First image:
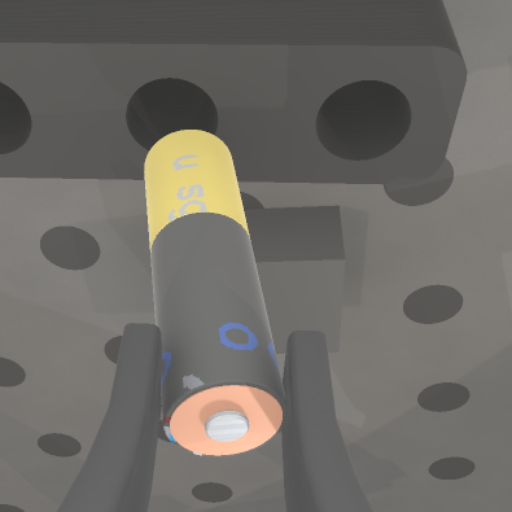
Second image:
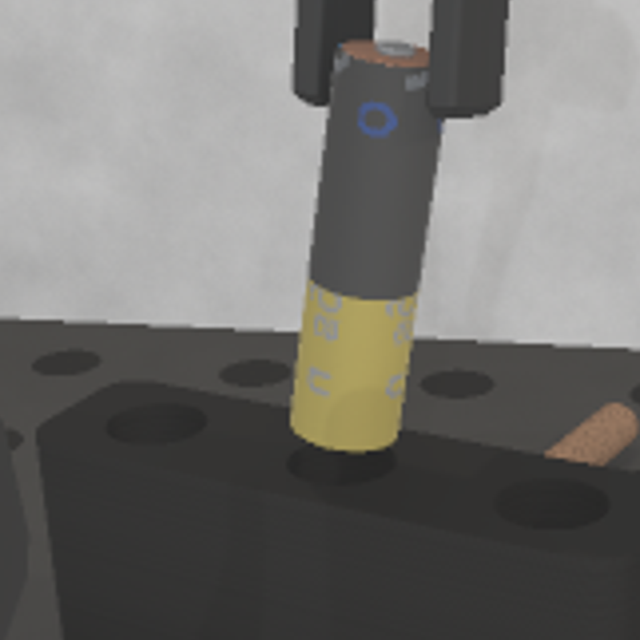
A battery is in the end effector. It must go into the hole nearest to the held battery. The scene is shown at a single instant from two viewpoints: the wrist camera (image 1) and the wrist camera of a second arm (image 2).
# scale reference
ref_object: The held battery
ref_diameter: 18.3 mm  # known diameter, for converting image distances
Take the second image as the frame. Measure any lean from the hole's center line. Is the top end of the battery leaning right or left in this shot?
Right.

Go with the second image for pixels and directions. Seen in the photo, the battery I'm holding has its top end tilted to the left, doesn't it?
No

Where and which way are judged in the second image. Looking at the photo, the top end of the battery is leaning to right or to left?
right

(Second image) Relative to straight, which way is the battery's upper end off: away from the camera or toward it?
Its upper end is off toward the camera.

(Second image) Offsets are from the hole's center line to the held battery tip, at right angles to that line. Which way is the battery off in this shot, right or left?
It's off to the right.

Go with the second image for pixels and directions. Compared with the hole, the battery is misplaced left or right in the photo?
Right

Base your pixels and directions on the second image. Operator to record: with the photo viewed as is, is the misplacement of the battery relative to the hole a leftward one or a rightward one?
Rightward

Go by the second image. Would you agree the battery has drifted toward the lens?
Yes

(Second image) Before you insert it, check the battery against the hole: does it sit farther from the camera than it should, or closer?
Closer
